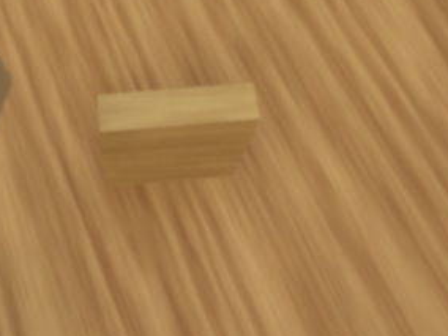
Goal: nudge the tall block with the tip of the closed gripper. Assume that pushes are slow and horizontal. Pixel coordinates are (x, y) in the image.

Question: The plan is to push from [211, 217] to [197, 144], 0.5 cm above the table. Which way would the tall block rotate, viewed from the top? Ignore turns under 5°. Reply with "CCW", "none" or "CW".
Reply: CCW
